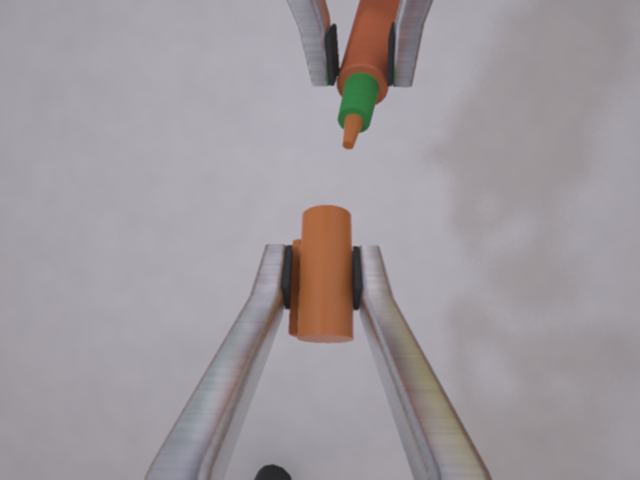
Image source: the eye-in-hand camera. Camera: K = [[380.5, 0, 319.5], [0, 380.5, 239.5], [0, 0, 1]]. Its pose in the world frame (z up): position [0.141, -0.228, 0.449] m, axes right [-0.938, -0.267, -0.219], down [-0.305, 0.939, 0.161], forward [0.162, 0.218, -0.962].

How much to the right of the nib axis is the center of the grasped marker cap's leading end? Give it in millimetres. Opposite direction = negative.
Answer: -1.3

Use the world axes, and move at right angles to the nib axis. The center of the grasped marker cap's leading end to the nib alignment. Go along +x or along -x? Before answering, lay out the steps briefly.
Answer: Move right ≈ 1.3 mm, along [-0.99, -0.04, -0.17]
Move to the far side ≈ -9.6 mm, along [0.10, 0.65, -0.76]
x: 1.3 × -0.99 + -9.6 × 0.1 = -2.2 mm
Answer: -x

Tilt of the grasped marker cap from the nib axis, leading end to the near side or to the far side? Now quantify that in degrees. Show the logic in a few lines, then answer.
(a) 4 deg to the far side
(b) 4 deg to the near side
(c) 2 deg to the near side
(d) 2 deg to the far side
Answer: If it were straight, the grasped marker cap would be seen about 59° from end-on
It's seen about 63° from end-on
Its rear end leans 63 - 59 = 4° to the far side, so its leading end points to the near side
Answer: b

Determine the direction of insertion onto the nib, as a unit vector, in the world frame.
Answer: [0.14, -0.76, -0.63]

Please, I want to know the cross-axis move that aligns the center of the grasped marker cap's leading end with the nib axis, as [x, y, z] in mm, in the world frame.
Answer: [-2.2, -6.3, 7.1]

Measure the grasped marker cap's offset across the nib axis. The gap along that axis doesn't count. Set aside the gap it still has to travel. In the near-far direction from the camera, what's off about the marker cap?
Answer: It's too far from the camera.
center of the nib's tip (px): (348, 145)
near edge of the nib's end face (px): (349, 141)
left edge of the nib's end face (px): (342, 144)
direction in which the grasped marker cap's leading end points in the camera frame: [0.02, -0.92, 0.39]
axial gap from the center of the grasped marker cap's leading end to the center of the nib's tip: 20.3 mm
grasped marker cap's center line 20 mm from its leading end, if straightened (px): (312, 275)
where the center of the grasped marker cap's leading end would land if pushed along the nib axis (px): (339, 164)
